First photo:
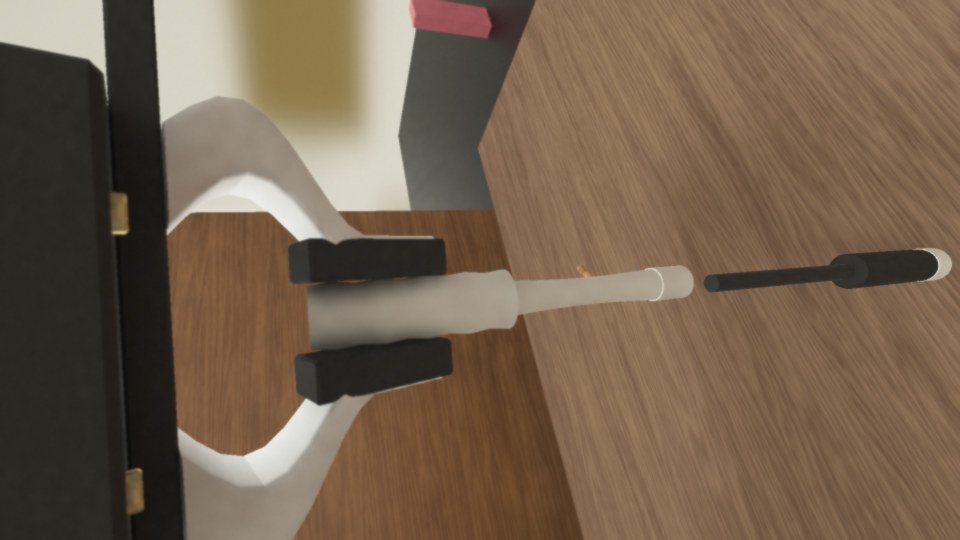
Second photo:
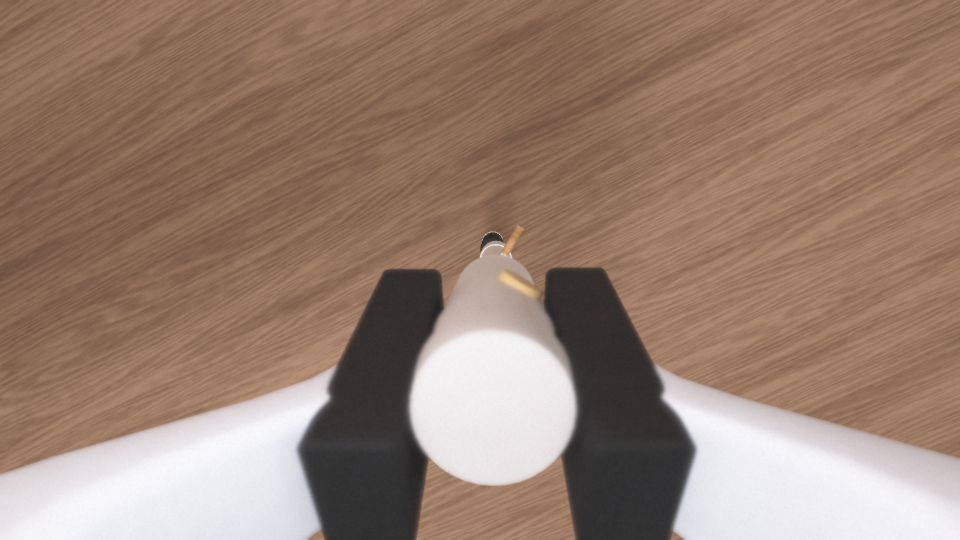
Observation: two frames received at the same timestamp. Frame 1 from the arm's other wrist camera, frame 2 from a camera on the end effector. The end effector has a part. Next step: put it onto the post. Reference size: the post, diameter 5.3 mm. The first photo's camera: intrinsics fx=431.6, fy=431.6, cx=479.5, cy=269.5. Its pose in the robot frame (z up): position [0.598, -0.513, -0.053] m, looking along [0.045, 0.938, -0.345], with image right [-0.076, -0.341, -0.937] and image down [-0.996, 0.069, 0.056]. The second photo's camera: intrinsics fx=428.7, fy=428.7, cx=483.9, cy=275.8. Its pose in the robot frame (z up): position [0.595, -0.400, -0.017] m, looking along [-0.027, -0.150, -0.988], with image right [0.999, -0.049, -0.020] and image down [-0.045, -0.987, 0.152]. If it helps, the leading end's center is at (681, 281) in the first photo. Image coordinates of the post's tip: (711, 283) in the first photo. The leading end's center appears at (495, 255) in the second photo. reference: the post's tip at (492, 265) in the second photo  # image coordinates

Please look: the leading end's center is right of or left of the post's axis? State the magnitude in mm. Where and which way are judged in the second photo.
Right, 1 mm
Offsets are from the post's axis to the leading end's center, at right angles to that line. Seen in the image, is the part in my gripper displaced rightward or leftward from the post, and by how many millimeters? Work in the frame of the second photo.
Rightward, 1 mm
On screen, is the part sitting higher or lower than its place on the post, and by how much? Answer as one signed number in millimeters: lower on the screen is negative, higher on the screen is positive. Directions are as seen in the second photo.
+4 mm
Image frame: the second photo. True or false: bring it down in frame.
True
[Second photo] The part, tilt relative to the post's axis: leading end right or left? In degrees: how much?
Right, 1°
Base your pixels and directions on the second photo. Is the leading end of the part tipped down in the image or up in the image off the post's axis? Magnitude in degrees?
Up, 1°
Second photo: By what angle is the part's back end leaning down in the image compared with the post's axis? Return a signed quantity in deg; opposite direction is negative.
1
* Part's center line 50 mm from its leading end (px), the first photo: (531, 296)
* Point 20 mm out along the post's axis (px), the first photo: (656, 288)
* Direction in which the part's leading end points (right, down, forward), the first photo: [0.93, -0.07, 0.36]
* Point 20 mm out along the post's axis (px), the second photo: (492, 274)
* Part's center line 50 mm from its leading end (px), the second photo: (495, 286)
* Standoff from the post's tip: 7 mm
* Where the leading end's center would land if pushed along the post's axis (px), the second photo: (495, 253)
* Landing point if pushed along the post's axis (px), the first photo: (699, 280)
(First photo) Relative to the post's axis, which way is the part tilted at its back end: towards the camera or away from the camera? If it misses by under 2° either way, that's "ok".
ok
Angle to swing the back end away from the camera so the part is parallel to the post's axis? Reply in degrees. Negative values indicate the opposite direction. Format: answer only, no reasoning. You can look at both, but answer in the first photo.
1
